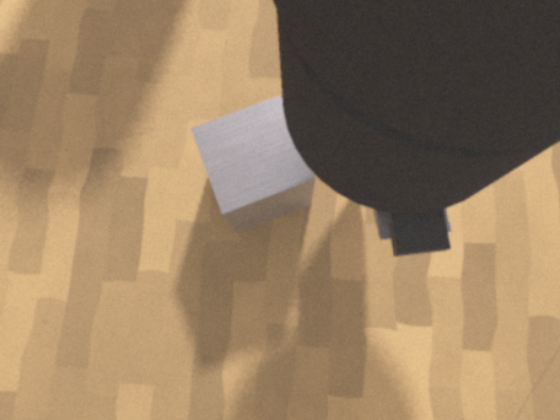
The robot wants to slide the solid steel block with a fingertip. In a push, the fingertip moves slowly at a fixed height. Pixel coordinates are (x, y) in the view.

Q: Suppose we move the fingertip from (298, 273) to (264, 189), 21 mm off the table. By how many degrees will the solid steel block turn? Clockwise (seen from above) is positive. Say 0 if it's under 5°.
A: 0
